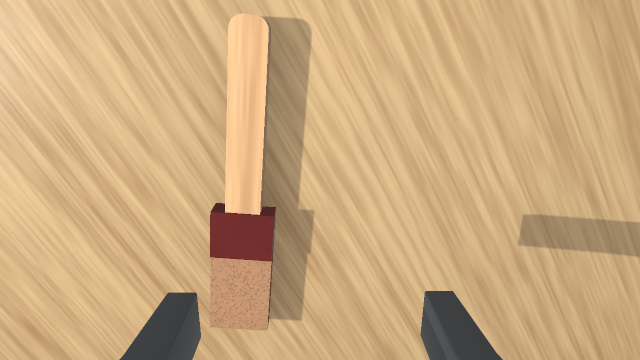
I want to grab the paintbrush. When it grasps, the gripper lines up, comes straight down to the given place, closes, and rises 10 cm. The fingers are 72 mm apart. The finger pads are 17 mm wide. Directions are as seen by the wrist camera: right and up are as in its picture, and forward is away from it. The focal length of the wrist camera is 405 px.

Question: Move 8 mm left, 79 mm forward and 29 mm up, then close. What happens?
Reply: A finger hits the paintbrush on the way in.

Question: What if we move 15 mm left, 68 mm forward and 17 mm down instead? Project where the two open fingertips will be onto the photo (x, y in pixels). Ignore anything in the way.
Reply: (210, 302) and (356, 302)

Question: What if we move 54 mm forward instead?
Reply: (234, 275) and (392, 275)
